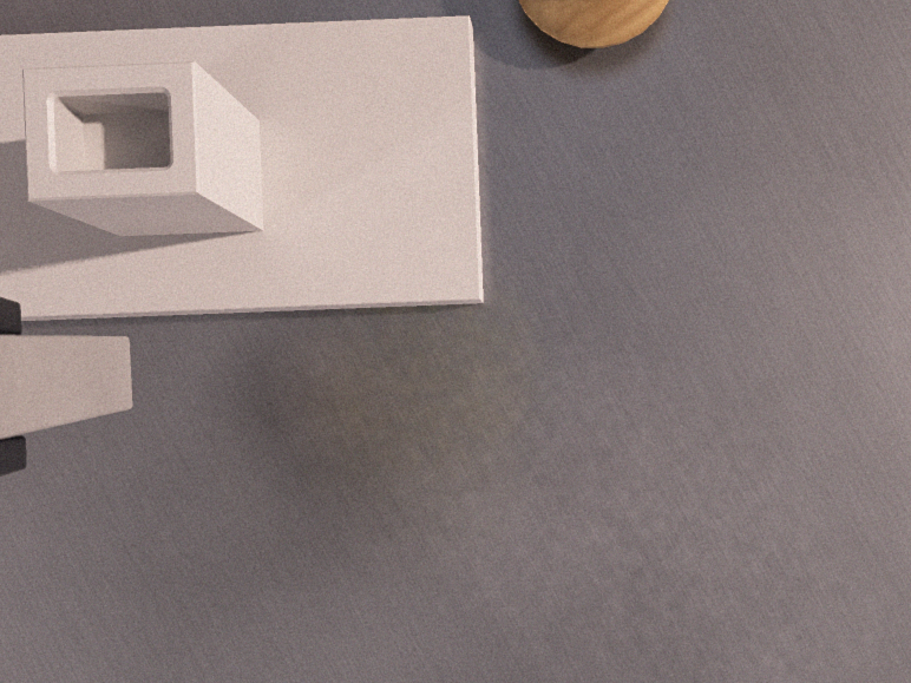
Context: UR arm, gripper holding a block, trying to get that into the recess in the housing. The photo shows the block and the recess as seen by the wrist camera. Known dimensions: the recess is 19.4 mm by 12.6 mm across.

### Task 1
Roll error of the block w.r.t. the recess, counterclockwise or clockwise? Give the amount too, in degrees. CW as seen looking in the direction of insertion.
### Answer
1° clockwise
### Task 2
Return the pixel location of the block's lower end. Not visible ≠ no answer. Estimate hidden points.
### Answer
(72, 374)
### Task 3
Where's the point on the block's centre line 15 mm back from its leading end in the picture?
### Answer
(38, 377)
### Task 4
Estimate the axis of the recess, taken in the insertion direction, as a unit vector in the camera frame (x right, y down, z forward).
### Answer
[0.01, -0.01, 1.00]
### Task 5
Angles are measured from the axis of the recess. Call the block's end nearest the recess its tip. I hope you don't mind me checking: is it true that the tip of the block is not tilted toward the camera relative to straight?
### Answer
Yes
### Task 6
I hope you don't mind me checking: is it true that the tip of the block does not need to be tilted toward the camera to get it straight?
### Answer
No
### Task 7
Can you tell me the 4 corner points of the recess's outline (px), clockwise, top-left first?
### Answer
(51, 95), (166, 90), (169, 165), (54, 170)
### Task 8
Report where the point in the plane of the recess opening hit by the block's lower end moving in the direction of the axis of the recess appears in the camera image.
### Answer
(95, 375)
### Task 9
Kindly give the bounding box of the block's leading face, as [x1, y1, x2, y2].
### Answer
[14, 340, 129, 407]
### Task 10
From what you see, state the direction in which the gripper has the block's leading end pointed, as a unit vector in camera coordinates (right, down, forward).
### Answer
[-0.11, -0.07, 0.99]
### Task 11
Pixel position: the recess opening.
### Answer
(110, 130)
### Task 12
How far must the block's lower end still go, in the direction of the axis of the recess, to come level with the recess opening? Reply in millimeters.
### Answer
8.4 mm
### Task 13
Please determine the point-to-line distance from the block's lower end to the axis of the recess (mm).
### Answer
41.3
